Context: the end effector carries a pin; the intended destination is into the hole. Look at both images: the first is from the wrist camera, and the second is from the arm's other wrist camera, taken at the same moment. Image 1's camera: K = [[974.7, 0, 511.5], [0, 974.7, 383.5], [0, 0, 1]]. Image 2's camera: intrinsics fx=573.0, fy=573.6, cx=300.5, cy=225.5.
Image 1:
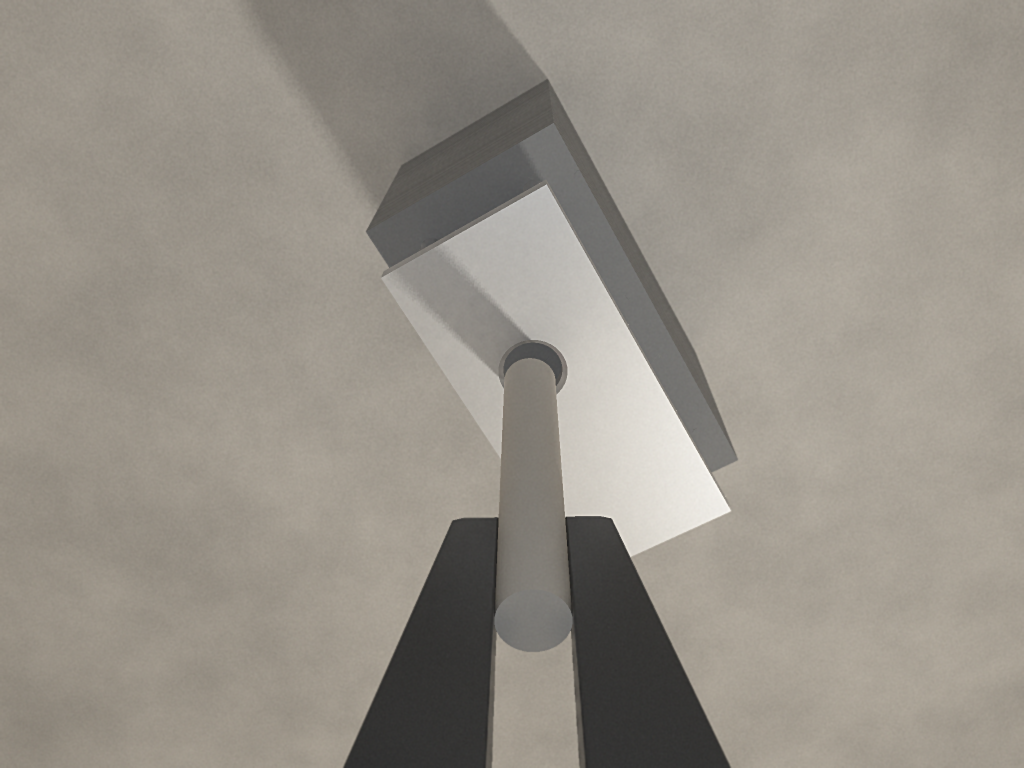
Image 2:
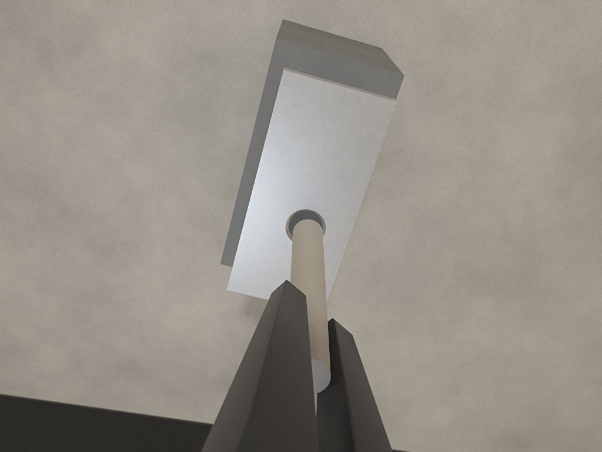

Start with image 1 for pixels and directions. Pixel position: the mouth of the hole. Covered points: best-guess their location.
(532, 371)

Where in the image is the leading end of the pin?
(529, 381)

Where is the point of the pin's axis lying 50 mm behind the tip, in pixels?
(531, 521)

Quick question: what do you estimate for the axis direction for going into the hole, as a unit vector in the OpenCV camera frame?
[0.02, -0.42, 0.91]

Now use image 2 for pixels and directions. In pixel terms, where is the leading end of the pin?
(307, 232)

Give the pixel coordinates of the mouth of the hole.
(305, 227)

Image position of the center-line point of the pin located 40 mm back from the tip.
(307, 296)

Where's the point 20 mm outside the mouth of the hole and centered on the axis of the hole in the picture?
(305, 255)

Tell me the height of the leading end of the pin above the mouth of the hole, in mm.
3.7 mm

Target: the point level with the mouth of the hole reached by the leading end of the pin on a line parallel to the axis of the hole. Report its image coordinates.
(307, 228)

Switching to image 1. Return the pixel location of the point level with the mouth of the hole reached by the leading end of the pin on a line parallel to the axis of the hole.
(529, 373)

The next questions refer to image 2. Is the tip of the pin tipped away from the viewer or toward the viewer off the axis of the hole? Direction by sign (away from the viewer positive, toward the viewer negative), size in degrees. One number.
0

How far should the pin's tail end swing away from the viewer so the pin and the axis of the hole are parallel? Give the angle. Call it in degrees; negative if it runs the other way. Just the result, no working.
0

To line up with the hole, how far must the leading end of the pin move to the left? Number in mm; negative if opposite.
0.7

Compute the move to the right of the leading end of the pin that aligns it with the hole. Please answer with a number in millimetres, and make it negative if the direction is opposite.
-0.7

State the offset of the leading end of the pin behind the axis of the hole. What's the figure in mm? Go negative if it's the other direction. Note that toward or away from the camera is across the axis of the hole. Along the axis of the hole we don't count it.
0.1
